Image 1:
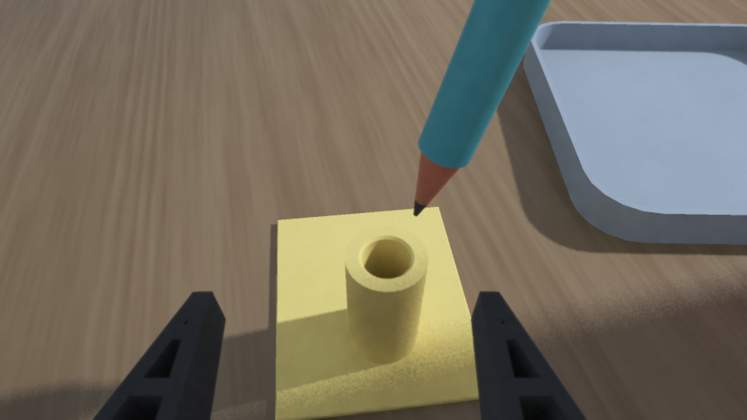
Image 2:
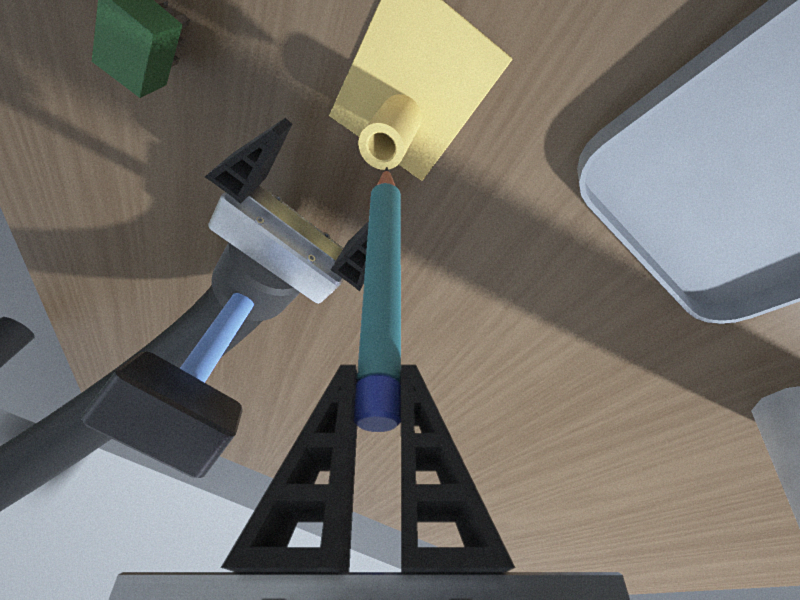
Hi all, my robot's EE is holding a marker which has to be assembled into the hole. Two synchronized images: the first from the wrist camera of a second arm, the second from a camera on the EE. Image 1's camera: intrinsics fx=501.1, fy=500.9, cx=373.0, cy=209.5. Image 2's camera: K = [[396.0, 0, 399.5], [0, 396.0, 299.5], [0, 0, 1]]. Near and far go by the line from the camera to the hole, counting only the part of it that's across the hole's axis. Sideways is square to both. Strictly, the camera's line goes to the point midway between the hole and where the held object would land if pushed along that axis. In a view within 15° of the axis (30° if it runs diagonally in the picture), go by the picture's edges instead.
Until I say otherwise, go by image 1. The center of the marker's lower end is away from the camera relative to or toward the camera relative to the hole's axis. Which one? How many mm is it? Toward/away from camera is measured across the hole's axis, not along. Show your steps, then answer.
Image 1: leading end at [415, 214], hole at [386, 256]
Image 2: leading end at [386, 168], hole at [381, 147]
Let g be the gap along the axis, d the offset away from image 1's camera, and s the offset to the right in image 1
s ≈ 6.6 mm
In image 1 it looks 10.7 mm out along the axis: 0.61 g + 0.79 d - 0.03 s = 10.7
In image 2 it looks 5.7 mm out along the axis: 0.48 g - 0.86 d + 0.16 s = 5.7
Solving: g = 14.4 mm, d = 2.7 mm
Final answer: away, 2.7 mm

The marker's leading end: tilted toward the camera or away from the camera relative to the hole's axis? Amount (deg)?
toward, 5 degrees

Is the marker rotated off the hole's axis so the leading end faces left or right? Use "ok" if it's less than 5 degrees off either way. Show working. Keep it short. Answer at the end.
Leading end at [415, 214]
50 mm back along its center line: [502, 21]
If it were straight, that would be at [436, 21]
The difference has a component of 68.6 px right
At about 5.65 px/mm, that's 68.6 / 5.65 = 12.1 mm
Its tail end leans asin(12.1 / 50) = 14° that way, so its leading end points left
Final answer: left
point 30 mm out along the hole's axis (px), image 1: [390, 173]
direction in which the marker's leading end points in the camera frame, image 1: [-0.26, 0.71, 0.66]
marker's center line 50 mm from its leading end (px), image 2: [383, 245]
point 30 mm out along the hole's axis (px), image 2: [361, 177]
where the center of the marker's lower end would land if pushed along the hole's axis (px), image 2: [394, 154]
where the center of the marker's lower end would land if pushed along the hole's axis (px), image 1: [411, 251]
